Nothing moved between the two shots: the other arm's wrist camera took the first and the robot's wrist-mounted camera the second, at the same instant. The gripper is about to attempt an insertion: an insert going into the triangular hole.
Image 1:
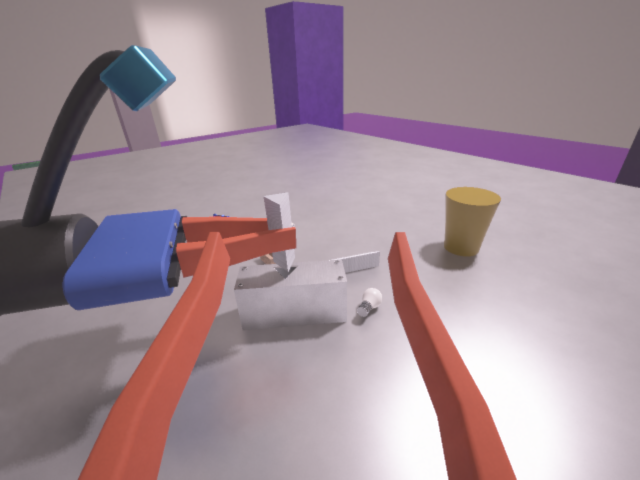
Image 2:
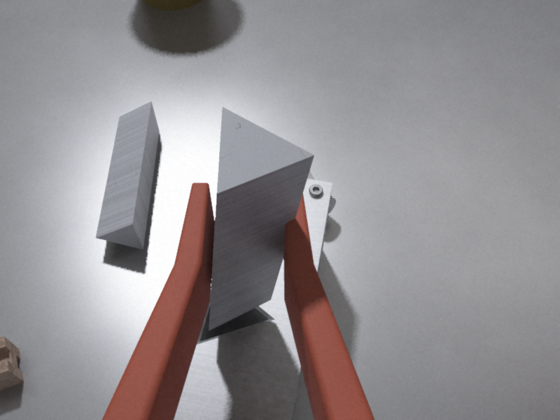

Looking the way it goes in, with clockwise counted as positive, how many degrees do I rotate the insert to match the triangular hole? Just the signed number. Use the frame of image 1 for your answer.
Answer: +11
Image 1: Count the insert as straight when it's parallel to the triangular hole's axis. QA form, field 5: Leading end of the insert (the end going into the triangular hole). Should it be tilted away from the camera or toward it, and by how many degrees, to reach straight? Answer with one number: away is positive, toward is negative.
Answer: -7°
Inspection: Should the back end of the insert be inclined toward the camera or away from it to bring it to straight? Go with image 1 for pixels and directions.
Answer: The back end should be inclined 7° away from the camera.
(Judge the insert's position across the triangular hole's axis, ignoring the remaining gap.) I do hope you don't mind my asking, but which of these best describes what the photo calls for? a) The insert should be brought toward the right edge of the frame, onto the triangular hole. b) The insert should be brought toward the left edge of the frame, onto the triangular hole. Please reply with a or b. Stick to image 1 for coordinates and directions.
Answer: b
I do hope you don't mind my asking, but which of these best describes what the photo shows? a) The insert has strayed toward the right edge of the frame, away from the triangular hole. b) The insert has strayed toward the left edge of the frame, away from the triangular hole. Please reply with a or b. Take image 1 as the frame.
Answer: a
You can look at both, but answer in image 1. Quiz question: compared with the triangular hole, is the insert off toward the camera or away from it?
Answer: Toward it
